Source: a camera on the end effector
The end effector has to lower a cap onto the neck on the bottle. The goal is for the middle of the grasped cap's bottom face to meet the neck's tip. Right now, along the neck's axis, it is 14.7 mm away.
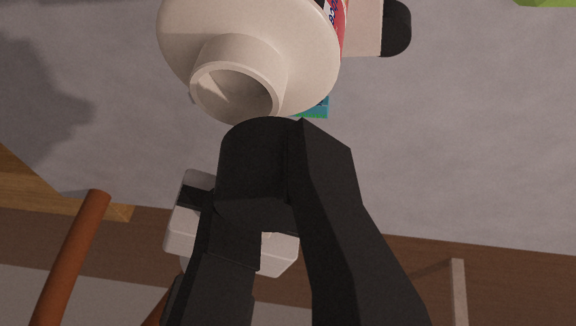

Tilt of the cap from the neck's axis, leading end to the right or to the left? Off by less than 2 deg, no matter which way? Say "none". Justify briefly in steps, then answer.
Leading end at (272, 152)
20 mm back along its center line: (271, 193)
If it were straight, that would be at (262, 196)
The difference has a component of 7.3 px to the right
At about 2.68 px/mm, that's 7.3 / 2.68 = 2.7 mm
Its tail end leans asin(2.7 / 20) = 8° that way, so its leading end points to the left
Answer: Left

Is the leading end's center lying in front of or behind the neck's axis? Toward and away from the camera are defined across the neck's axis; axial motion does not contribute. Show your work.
Leading end at (272, 152), neck at (234, 98)
Gap along the axis ≈ 14.7 mm
Pushed straight on, it lands at (278, 124)
Its miss has a component of 12.6 px away from the viewer
Scale that way ≈ 1.52 px/mm
Offset = 12.6 / 1.52 = 8.3 mm
Answer: Behind

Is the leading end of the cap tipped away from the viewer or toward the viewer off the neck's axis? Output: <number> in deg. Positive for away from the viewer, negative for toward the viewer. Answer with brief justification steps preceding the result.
Leading end at (272, 152)
20 mm back along its center line: (271, 193)
If it were straight, that would be at (262, 196)
The difference has a component of 3.7 px toward the viewer
At about 1.25 px/mm, that's 3.7 / 1.25 = 3.0 mm
Its tail end leans asin(3.0 / 20) = 9° that way, so its leading end points away from the viewer
Answer: 9

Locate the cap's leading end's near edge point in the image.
(283, 116)

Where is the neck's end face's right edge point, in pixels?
(278, 111)

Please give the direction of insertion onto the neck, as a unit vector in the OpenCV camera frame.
[0.16, -0.82, 0.55]

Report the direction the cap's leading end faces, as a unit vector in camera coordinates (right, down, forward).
[-0.01, -0.77, 0.64]

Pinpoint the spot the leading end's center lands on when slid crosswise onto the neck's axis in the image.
(225, 127)
